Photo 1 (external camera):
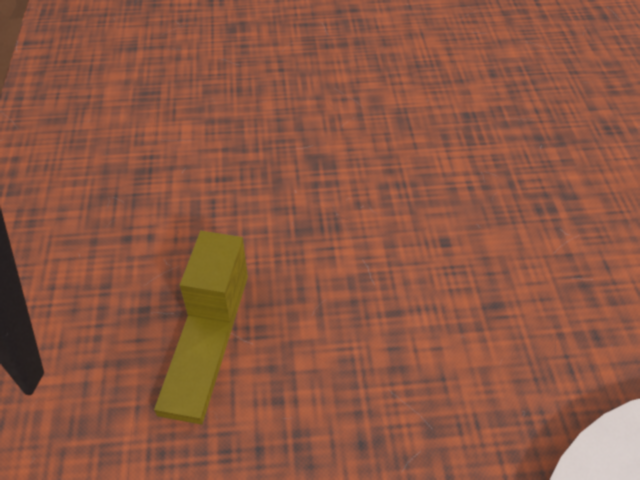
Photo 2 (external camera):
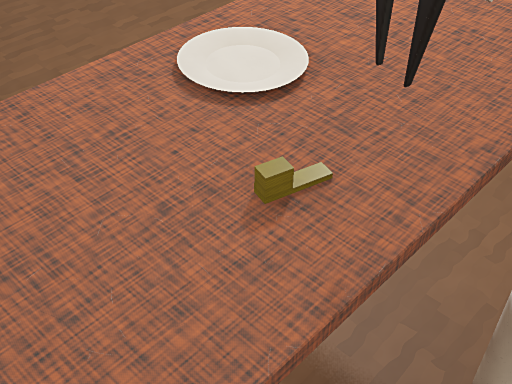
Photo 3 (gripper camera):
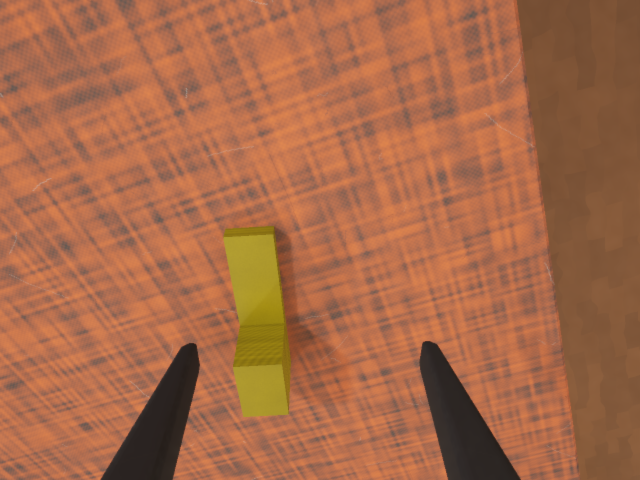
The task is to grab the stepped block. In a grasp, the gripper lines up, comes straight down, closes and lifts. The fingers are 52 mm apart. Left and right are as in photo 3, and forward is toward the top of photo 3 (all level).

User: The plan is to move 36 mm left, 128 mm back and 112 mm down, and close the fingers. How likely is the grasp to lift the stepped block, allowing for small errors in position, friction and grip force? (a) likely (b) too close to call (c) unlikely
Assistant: b
